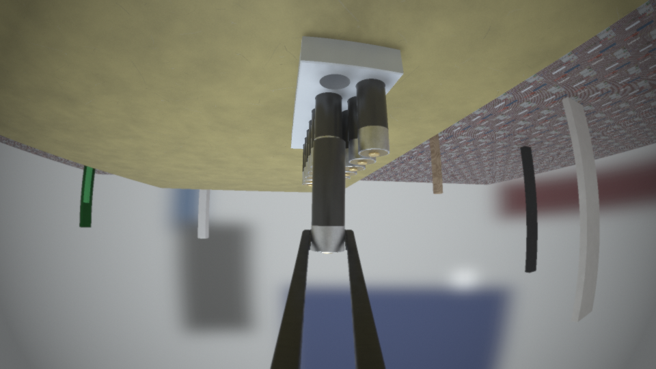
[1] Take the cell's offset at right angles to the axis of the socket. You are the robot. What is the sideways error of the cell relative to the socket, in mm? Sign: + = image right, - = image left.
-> -3.7 mm
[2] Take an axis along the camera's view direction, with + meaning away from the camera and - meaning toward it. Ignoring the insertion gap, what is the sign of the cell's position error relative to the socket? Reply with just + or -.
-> +
